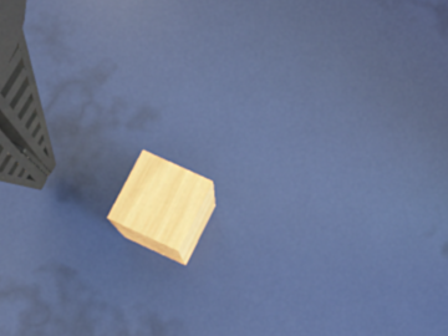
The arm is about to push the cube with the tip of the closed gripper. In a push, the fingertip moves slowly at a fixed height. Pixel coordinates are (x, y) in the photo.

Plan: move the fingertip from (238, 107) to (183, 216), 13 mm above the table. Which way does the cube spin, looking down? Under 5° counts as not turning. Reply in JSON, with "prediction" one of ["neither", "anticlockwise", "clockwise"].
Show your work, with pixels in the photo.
In the photo, it goes mostly down.
The center of mass is at (165, 211).
The push's line passes right of the center of mass.
Pushing down, right of the center of mass, turns it clockwise.
Answer: {"prediction": "clockwise"}
